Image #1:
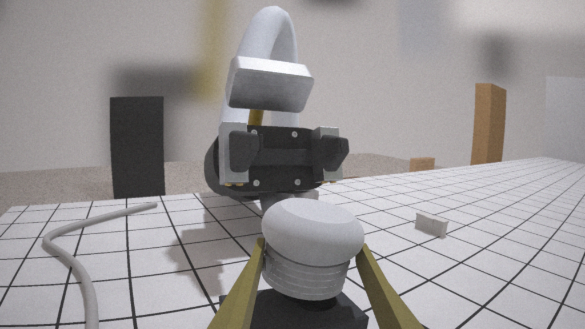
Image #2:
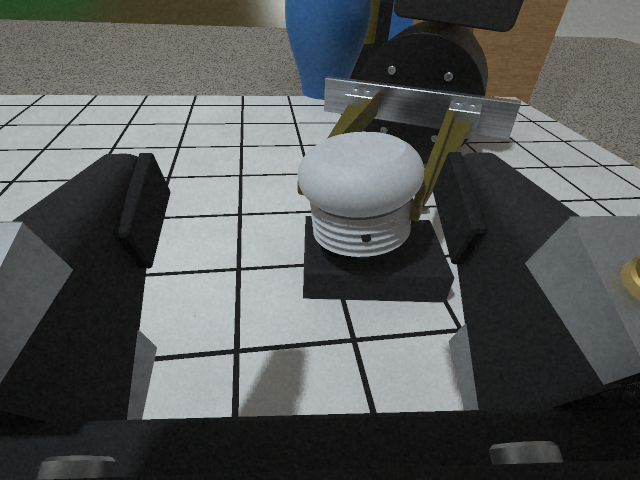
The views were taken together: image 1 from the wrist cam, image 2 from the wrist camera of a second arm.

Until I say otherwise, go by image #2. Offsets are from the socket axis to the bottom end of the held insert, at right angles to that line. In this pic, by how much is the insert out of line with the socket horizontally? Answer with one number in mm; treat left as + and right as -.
-8.0 mm
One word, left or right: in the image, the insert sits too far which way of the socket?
right
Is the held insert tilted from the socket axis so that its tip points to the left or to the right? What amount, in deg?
Right, 8.3°
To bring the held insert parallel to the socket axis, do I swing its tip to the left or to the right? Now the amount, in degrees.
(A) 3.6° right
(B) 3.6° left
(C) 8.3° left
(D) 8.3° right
C
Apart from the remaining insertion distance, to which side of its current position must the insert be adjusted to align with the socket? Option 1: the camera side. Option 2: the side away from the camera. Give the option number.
2
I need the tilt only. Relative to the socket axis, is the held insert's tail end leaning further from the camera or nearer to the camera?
Further
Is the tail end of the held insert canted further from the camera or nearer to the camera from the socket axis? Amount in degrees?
Further, 1.6°
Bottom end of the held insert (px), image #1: [299, 292]
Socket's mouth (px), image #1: [316, 299]
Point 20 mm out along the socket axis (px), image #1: [318, 264]
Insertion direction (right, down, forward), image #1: [-0.03, 0.98, 0.17]
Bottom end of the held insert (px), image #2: [361, 245]
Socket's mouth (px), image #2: [343, 243]
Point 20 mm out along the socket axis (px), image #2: [347, 205]
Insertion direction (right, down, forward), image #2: [-0.05, 0.79, 0.61]
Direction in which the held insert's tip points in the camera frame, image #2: [0.09, 0.82, 0.57]
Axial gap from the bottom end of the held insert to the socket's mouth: 0.32 cm
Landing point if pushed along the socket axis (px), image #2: [360, 250]
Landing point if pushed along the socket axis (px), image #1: [298, 297]
